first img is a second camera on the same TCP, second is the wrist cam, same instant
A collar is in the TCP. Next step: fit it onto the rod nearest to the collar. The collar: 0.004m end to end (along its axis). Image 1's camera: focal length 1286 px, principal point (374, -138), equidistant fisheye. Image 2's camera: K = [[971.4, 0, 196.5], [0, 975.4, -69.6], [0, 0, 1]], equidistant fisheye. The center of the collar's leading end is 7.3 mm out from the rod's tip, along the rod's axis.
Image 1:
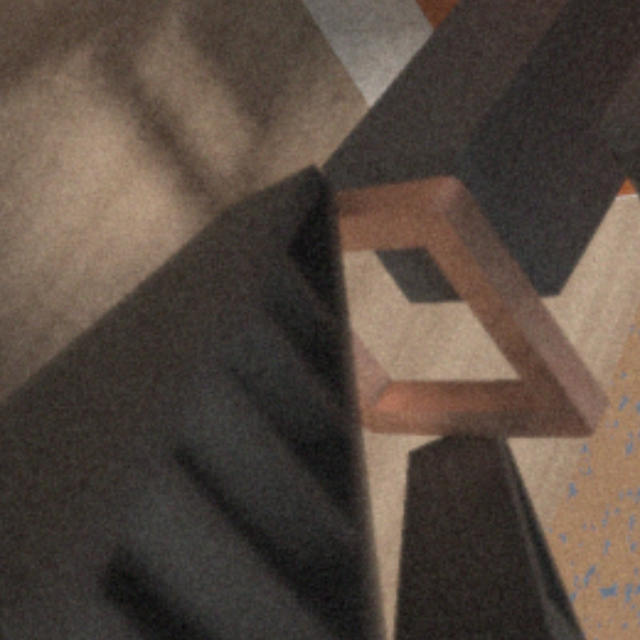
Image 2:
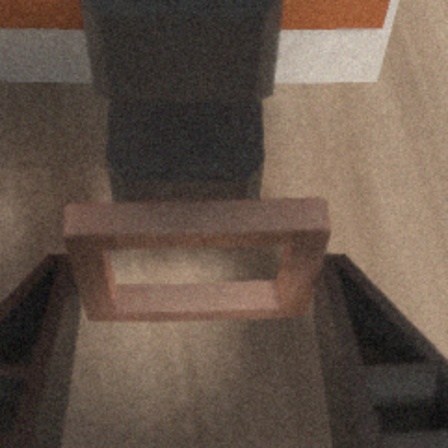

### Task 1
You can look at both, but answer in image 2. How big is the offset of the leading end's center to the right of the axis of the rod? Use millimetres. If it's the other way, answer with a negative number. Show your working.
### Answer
Leading end at (196, 251), rod at (185, 207)
Gap along the axis ≈ 7.3 mm
Pushed straight on, it lands at (196, 199)
Its miss has a component of 10.7 px to the right
Scale that way ≈ 7.73 px/mm
Offset = 10.7 / 7.73 = 1.4 mm
Answer: 1.4

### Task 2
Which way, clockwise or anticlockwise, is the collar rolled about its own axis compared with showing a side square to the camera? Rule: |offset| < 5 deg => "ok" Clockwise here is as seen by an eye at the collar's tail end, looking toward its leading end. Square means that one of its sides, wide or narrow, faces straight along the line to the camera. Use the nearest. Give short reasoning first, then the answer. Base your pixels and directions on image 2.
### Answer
Across its leading end, its midline runs from (77, 253) to (315, 247)
Square to the camera, that would run from (77, 253) to (315, 246)
So it's rolled about 1° clockwise
Answer: ok

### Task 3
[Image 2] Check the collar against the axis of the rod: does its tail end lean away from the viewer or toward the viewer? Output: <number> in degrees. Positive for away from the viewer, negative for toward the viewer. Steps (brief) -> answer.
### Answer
If it were straight, the collar would be seen about 68° from end-on
It's seen about 67° from end-on
Its tail end leans 68 - 67 = 1° toward the viewer, so its leading end points away from the viewer
Answer: -1

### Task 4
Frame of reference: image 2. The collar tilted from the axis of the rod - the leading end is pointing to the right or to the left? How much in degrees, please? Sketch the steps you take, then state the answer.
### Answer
Leading end at (196, 251)
10 mm back along its center line: (198, 326)
If it were straight, that would be at (196, 327)
The difference has a component of 2.2 px to the right
At about 8.34 px/mm, that's 2.2 / 8.34 = 0.3 mm
Its tail end leans asin(0.3 / 10) = 2° that way, so its leading end points to the left
Answer: Left, 2 deg

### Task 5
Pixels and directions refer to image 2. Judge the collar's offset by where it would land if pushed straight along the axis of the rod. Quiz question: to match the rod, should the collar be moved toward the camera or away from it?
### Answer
Away from it

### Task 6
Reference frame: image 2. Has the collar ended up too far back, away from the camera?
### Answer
No

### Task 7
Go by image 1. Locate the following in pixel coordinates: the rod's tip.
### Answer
(427, 245)

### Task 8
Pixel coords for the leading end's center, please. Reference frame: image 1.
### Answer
(417, 305)

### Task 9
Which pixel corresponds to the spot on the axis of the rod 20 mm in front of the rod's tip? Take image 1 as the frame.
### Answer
(322, 389)

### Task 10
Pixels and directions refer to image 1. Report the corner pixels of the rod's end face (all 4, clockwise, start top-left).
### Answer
(333, 193), (448, 178), (525, 297), (409, 303)

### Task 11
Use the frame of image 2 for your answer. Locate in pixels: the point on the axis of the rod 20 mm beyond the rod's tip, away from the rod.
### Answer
(184, 353)

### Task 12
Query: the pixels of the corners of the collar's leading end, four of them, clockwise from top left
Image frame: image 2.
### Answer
(63, 201), (329, 195), (304, 289), (88, 294)

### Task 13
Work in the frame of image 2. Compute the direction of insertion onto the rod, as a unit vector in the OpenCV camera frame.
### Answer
[0.00, -0.75, 0.66]

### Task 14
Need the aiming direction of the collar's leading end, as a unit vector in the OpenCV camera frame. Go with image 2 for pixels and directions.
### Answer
[-0.03, -0.74, 0.67]

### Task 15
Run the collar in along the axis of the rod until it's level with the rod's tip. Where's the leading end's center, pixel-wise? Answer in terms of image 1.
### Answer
(452, 254)
